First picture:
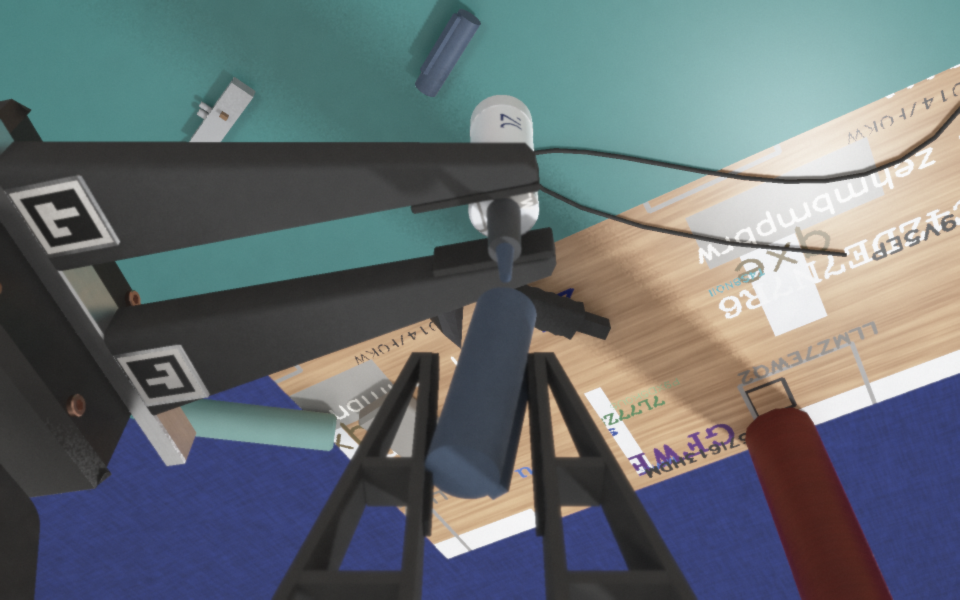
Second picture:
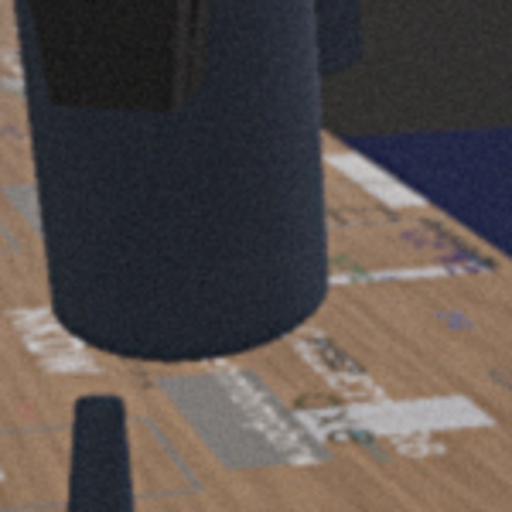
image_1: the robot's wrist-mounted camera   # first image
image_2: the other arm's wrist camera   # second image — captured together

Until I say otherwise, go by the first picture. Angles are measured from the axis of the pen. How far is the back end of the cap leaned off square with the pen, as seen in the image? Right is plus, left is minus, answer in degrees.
-10.2°
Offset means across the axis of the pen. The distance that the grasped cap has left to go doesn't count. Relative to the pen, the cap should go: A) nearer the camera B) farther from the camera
A
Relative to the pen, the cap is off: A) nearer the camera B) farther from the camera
B
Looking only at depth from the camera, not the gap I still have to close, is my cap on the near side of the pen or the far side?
It's on the far side.
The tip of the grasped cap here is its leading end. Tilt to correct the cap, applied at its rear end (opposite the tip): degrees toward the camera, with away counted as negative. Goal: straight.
-2.7°
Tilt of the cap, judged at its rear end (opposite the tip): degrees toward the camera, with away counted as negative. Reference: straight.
2.7°
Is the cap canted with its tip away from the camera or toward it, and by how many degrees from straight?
Tip away from the camera, 2.7°
